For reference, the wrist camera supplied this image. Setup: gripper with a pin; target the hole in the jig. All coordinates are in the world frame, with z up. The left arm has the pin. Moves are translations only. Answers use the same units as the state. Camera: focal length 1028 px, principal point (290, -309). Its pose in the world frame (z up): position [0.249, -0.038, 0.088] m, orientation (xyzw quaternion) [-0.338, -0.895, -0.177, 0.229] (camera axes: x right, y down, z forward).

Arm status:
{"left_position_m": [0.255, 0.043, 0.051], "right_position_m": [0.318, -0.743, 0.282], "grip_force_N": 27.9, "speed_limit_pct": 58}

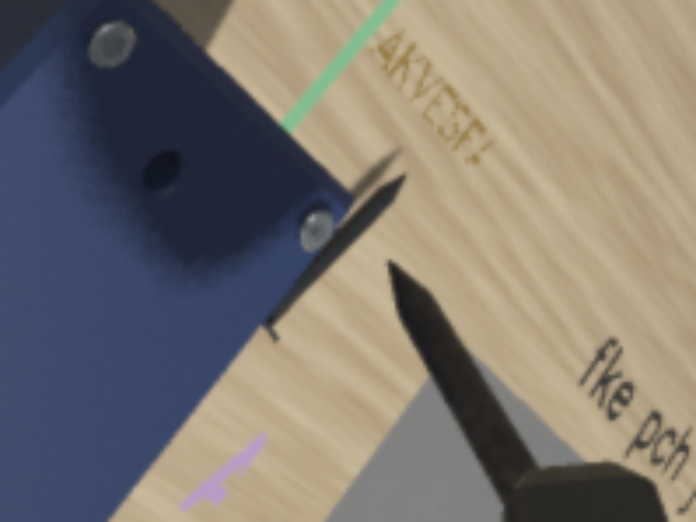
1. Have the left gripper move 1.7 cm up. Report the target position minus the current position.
[0.000, 0.000, 0.017]
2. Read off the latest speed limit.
58%
